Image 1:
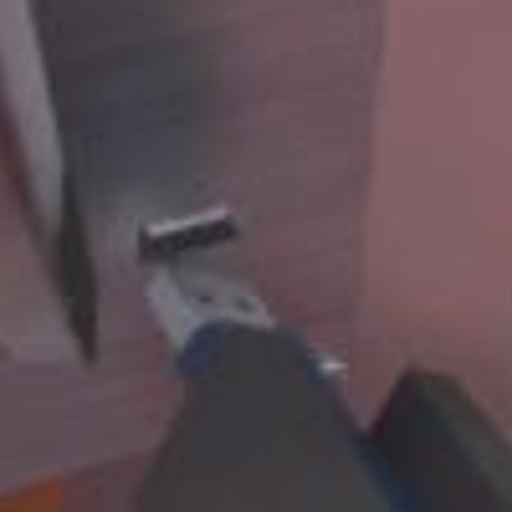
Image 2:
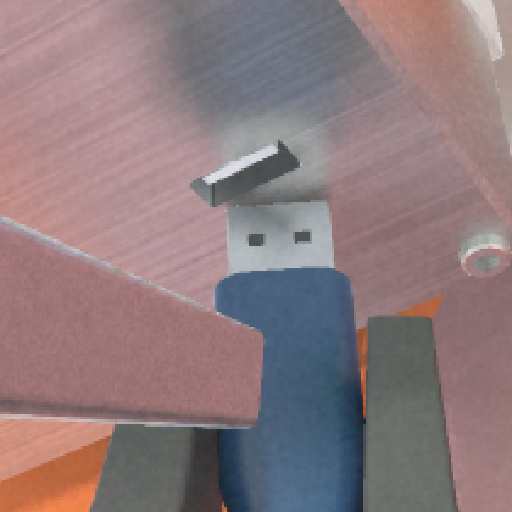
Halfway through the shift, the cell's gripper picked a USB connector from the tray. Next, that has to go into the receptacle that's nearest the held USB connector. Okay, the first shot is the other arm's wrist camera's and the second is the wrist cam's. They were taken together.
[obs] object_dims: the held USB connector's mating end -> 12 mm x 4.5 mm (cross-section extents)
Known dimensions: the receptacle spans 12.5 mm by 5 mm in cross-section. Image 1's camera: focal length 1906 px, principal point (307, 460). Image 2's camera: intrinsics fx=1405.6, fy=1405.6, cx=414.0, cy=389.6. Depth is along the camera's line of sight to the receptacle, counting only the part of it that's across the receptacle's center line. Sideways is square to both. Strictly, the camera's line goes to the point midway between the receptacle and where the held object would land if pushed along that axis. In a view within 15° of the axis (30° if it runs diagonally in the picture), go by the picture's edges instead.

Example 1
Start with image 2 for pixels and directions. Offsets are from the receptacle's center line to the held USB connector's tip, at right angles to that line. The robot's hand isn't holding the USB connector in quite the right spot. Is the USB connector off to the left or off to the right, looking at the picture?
It's off to the right.
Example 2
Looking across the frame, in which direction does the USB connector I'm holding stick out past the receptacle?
To the right.
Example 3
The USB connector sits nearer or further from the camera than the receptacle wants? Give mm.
Further, 5.8 mm.
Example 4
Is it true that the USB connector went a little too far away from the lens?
Yes
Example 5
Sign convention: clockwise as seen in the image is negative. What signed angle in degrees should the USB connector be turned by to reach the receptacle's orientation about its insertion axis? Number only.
29
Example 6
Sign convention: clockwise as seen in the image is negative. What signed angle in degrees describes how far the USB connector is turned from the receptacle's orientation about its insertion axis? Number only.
-29
